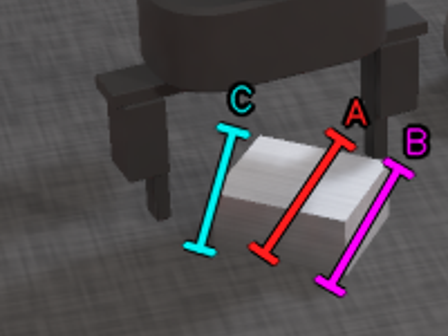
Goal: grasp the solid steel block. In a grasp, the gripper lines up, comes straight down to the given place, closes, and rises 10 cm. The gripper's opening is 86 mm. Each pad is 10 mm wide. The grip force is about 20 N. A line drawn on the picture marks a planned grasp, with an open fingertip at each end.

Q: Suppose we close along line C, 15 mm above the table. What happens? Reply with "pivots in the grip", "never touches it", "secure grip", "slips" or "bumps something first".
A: slips
